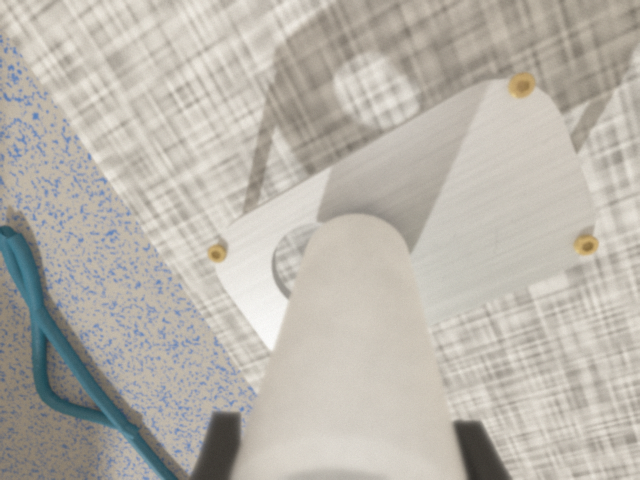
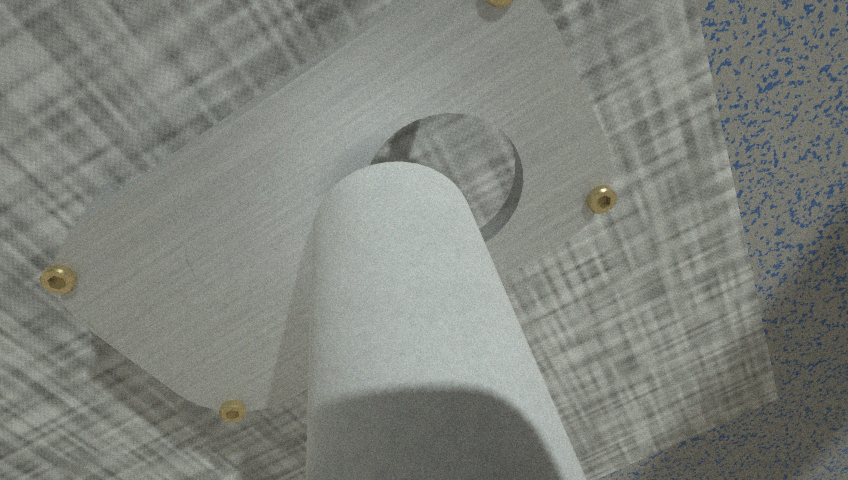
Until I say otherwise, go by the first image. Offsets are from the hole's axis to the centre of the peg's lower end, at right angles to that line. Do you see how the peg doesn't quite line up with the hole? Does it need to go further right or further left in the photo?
It needs to go further left.

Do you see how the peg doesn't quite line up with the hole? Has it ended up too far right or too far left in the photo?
It's ended up too far right.

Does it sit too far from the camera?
No.

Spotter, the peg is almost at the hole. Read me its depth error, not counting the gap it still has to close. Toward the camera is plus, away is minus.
+6.5 mm
